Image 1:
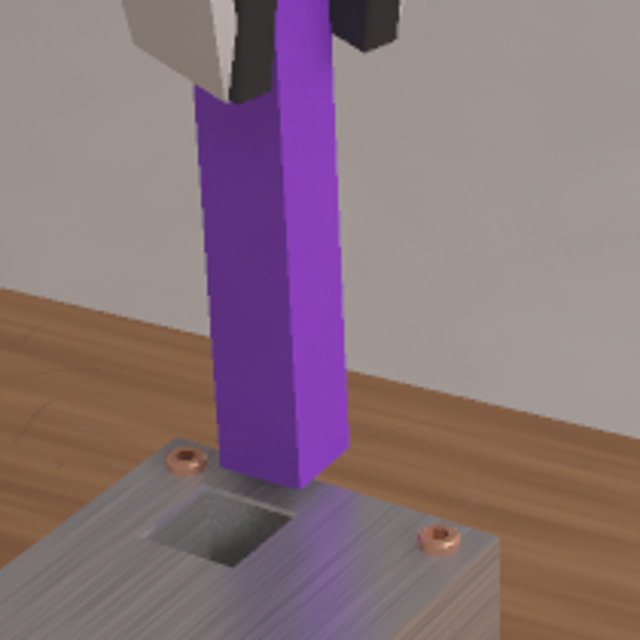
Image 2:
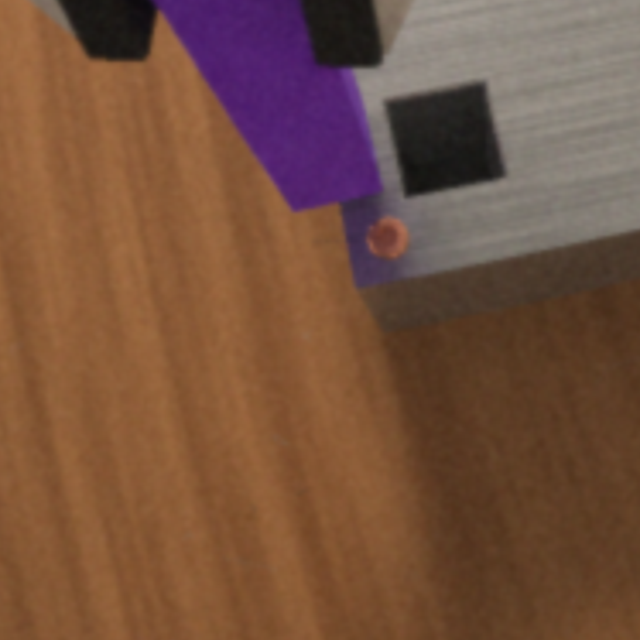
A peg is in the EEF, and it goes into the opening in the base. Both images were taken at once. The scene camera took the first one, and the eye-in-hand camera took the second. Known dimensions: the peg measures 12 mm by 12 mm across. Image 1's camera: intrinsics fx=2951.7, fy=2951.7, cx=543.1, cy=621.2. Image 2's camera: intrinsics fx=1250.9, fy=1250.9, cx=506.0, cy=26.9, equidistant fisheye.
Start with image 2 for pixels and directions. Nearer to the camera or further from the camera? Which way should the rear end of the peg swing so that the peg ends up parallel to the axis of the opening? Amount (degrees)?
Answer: 0°

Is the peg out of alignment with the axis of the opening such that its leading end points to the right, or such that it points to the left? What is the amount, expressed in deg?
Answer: 0°

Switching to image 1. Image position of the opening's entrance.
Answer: (218, 525)

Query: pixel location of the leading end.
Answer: (285, 457)

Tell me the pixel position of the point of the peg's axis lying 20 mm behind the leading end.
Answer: (277, 320)

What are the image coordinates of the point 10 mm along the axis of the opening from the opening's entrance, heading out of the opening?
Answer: (213, 456)

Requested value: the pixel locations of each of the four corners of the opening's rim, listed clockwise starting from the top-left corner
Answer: (142, 536), (205, 486), (293, 514), (232, 565)

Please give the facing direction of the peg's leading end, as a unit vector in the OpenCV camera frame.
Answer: [0.00, 0.83, 0.56]

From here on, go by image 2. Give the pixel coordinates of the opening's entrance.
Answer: (444, 138)

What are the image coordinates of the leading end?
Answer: (329, 158)

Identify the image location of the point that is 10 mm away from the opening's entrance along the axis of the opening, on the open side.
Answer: (441, 115)

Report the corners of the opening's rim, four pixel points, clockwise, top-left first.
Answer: (385, 101), (483, 81), (505, 176), (404, 197)

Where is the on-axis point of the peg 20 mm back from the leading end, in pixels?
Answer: (306, 111)

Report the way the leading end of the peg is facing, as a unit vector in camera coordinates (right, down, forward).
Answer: [0.00, 0.37, 0.93]

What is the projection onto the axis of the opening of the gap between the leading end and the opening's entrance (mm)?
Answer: 1.9

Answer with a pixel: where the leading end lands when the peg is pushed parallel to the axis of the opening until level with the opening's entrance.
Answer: (331, 162)

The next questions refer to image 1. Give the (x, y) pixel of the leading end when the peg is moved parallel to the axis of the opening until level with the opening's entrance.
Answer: (285, 470)
